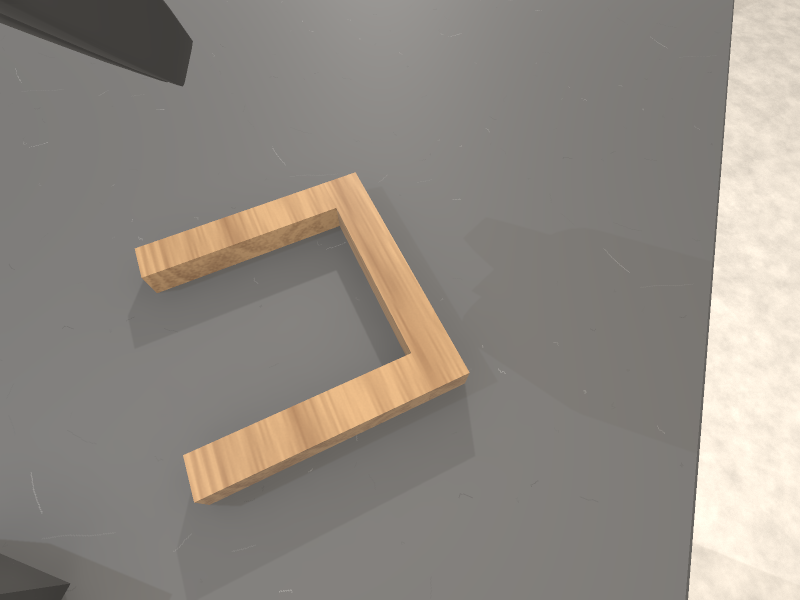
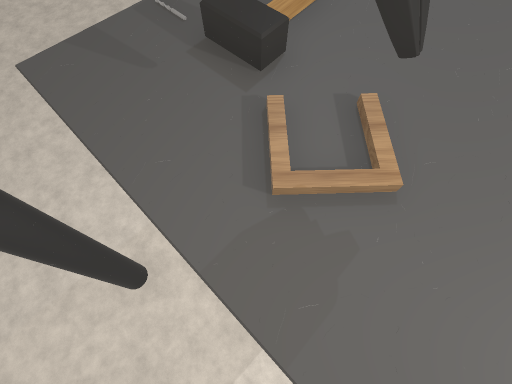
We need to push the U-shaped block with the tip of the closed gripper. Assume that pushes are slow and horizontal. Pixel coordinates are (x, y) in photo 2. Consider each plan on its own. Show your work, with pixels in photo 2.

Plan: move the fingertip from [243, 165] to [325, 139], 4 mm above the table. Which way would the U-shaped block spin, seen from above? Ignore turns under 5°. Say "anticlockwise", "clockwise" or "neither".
Center of mass: [329, 151]
Looking along the push, its line passes 16 mm left of the center of mass.
Pushing on the left turns it clockwise.
Answer: clockwise

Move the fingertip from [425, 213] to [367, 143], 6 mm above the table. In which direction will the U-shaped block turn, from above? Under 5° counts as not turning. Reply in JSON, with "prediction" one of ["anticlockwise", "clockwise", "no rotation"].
Center of mass: [329, 151]
Looking along the push, its line passes 40 mm right of the center of mass.
Pushing on the right turns it counterclockwise.
Answer: {"prediction": "anticlockwise"}

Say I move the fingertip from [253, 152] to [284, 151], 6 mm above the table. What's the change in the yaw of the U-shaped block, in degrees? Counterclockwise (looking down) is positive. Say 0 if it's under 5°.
Center of mass: [329, 151]
Looking along the push, its line passes 2 mm left of the center of mass.
That leaves almost no lever to turn it.
Answer: 0
